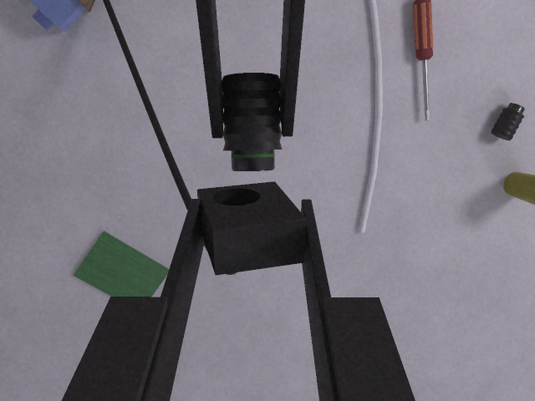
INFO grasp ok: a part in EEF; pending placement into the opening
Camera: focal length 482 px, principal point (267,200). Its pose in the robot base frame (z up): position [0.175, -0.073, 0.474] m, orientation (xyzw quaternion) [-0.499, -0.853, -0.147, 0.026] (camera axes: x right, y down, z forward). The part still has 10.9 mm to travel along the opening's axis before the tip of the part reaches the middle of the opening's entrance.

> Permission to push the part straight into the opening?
Not yet. Swing the part's rear end 15° toward the camera, pivoting on its tip. Shift the part 6.3 mm left and 2.9 mm away from the camera. Then push it straight in.
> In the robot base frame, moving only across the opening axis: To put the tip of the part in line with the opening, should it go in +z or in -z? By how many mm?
-z, 3.7 mm
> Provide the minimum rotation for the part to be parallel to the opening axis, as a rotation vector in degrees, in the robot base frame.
[-8, 13, 2]
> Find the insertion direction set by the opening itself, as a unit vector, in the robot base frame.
[0.83, 0.54, -0.14]
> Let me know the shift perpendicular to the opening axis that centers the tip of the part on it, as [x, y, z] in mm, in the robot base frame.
[2.7, -5.1, -3.7]
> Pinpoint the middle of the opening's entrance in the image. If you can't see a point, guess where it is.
(236,196)
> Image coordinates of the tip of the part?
(253,170)
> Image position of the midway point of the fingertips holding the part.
(251,117)
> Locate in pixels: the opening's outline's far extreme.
(236,188)
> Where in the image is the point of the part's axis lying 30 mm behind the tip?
(251,83)
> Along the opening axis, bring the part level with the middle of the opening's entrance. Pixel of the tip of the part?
(253,199)
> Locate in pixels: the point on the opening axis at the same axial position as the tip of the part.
(235,168)
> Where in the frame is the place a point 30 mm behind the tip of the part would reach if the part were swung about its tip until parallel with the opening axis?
(251,83)
